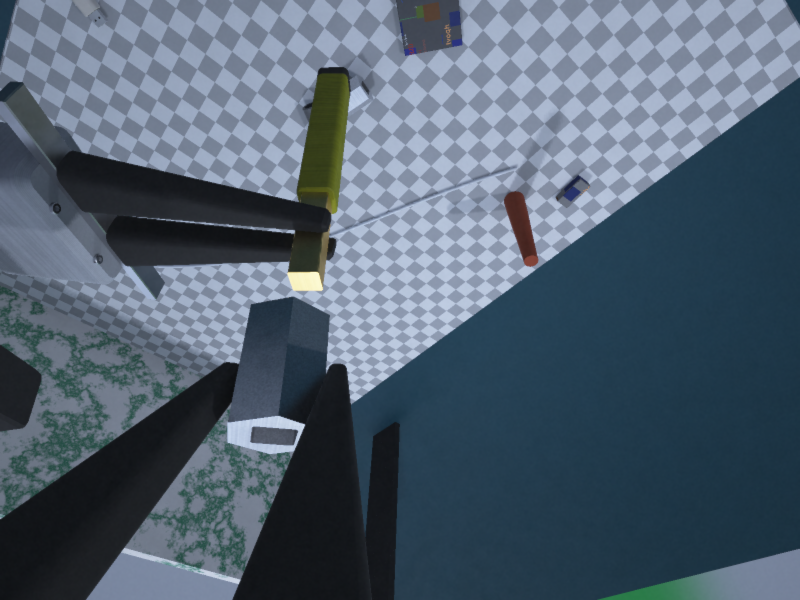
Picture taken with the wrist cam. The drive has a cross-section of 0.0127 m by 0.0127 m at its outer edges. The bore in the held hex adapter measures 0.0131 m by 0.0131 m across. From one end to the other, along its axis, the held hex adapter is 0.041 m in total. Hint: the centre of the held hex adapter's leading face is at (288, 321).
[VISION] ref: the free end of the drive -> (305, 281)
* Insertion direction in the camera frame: [0.01, -0.82, 0.57]
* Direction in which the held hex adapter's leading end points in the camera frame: [-0.03, -0.79, 0.61]
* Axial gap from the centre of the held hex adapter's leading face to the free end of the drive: 30 mm
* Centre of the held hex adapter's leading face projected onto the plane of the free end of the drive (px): (299, 255)
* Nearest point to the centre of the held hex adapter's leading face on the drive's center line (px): (296, 345)
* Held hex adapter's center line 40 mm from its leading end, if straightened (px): (270, 434)
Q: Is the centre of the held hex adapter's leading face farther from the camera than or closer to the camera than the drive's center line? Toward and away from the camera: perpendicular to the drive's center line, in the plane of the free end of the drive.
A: Closer
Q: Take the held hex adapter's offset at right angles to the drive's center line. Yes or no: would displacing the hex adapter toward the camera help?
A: No
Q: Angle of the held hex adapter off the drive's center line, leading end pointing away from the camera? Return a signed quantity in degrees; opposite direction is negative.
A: 3
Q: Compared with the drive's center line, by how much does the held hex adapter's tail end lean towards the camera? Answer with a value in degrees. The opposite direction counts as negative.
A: 3
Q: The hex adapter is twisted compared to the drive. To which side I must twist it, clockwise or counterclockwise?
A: Counterclockwise
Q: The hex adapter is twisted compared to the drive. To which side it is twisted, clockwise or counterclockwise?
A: Clockwise
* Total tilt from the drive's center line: 3°
